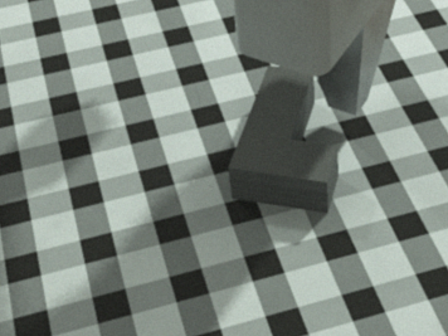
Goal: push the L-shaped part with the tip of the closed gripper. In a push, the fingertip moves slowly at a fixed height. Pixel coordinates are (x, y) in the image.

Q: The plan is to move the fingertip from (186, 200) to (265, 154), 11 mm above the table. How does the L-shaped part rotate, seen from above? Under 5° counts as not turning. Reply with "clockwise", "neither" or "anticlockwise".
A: anticlockwise
